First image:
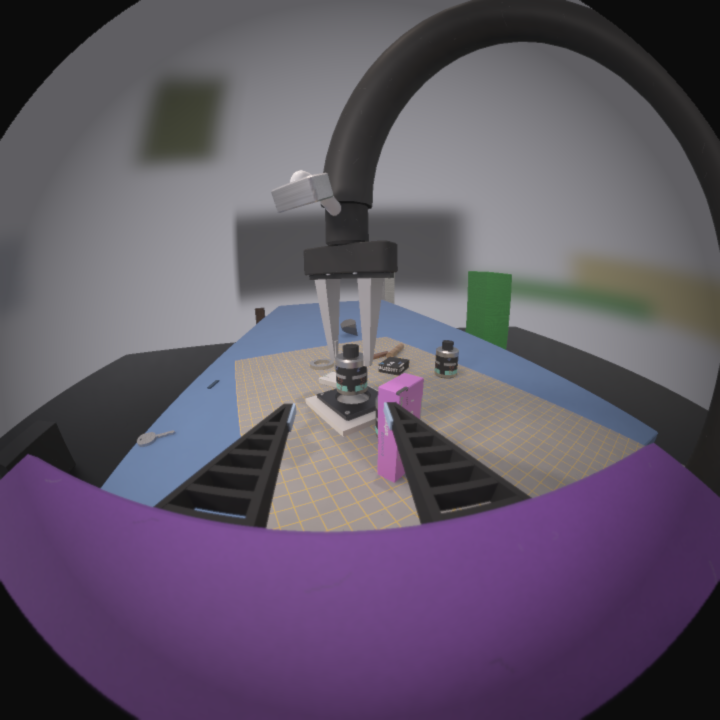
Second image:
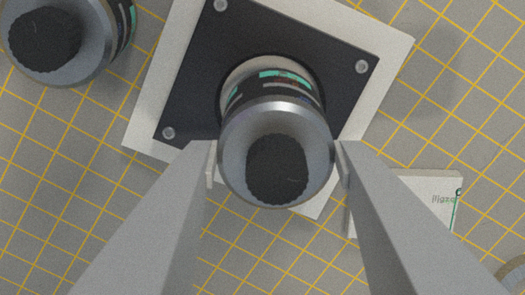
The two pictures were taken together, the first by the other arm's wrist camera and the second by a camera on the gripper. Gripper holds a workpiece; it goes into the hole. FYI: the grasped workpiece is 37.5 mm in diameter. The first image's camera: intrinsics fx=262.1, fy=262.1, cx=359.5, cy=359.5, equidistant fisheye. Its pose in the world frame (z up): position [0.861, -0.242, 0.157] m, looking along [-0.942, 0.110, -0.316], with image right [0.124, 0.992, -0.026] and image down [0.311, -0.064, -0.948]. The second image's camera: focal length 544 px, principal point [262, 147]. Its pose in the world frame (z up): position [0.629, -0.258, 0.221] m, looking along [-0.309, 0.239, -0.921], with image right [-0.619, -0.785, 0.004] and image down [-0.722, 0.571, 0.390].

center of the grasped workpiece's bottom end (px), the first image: [352, 390]
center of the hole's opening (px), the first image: [352, 395]
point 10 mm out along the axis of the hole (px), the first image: [352, 387]
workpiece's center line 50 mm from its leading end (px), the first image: [350, 350]
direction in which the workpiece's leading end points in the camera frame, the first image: [0.02, 0.95, 0.32]
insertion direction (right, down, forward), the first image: [0.03, 0.95, 0.32]
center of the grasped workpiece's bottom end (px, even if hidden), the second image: [273, 113]
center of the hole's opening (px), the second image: [270, 106]
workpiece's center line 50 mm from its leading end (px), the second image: [276, 168]
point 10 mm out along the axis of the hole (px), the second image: [270, 115]
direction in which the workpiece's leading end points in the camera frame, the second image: [0.00, -0.39, 0.92]
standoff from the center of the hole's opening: 7 mm
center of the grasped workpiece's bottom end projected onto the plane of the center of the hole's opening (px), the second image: [273, 107]
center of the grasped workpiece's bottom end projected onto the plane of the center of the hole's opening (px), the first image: [352, 394]
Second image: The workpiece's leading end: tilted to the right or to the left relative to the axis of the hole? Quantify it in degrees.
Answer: 0°
